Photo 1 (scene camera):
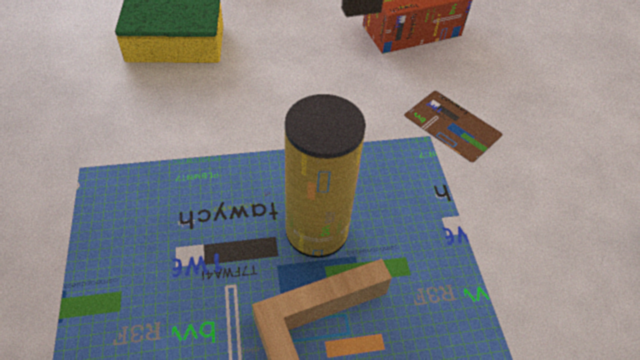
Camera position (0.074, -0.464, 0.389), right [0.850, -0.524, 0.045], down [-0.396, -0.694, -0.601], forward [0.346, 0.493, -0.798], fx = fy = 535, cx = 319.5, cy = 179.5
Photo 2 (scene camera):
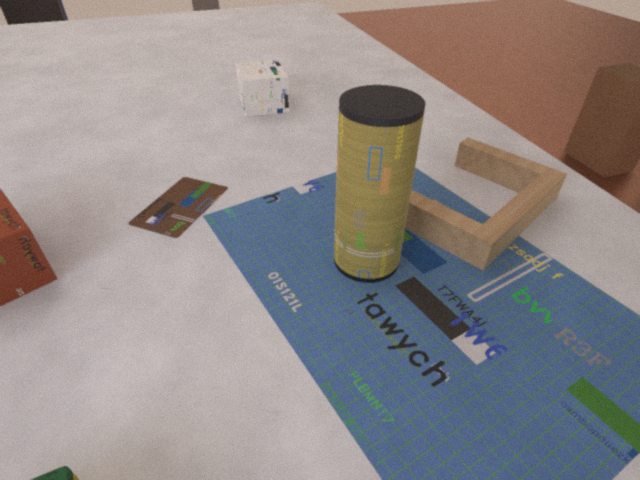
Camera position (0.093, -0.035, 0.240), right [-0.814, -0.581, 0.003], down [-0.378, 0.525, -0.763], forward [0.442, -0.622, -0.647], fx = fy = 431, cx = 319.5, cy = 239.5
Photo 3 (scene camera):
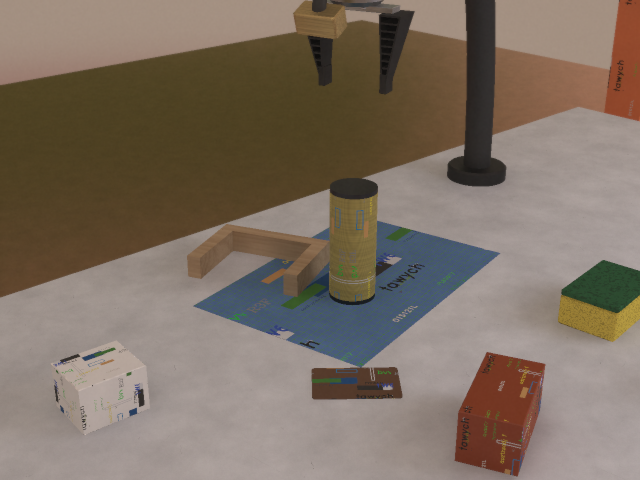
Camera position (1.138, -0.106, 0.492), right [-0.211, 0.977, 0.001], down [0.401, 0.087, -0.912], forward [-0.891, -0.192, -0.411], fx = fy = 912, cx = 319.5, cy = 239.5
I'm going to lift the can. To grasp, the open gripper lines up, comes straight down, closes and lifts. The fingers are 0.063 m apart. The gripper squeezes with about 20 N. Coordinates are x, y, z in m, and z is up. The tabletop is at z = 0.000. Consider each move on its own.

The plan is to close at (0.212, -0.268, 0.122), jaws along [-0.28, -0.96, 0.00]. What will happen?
It's held firmly, and lifts cleanly.

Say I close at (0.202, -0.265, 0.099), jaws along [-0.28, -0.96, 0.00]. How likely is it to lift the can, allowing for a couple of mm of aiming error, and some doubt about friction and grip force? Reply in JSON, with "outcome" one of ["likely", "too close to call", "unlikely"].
{"outcome": "likely"}

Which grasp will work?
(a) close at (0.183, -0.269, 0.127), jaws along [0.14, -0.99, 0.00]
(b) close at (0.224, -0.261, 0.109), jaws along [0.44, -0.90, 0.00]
(b)

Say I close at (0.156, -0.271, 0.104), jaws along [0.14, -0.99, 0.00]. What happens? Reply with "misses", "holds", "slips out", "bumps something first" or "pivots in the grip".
misses
